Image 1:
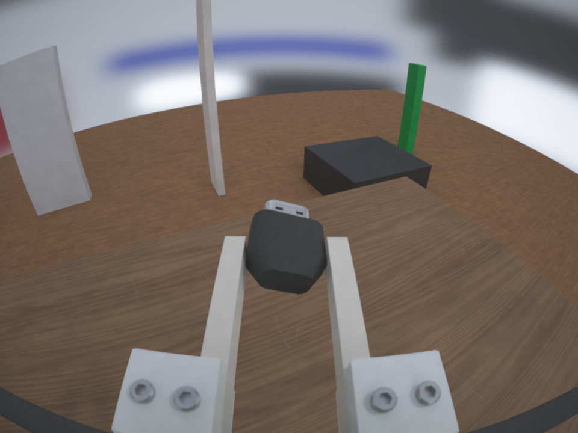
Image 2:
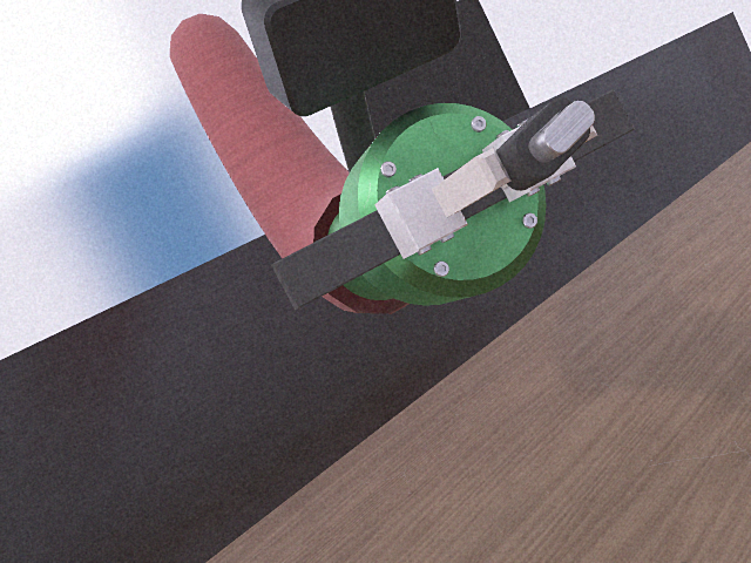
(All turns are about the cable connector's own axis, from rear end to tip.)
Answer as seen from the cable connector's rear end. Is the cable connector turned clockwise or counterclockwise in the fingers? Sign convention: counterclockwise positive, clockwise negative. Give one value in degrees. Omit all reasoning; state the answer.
-16
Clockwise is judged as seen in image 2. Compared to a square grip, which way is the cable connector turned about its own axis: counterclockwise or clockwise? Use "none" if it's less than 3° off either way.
counterclockwise
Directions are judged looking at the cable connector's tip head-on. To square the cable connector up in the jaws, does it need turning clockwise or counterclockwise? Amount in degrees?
clockwise, 16°
